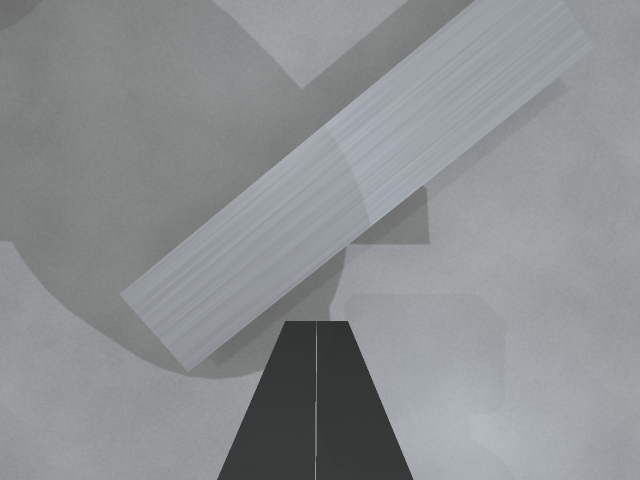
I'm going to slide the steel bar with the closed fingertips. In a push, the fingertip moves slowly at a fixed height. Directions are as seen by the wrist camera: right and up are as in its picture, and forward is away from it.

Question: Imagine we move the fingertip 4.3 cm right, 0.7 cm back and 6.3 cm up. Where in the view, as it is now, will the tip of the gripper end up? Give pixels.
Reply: [490, 89]

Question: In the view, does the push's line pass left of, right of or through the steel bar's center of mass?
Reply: Right of it

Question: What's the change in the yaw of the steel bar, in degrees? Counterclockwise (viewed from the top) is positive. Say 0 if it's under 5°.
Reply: 8
